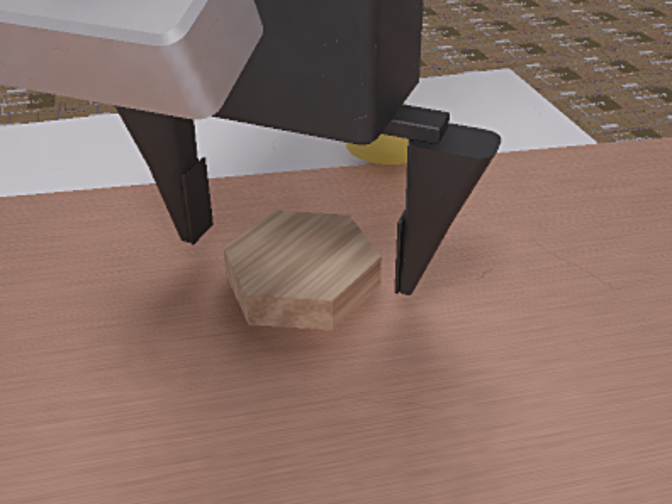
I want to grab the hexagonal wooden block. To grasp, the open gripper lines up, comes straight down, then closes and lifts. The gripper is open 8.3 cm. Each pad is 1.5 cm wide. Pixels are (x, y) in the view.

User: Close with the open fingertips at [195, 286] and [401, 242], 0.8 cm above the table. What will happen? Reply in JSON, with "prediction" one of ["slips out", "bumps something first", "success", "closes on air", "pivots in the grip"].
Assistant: {"prediction": "success"}
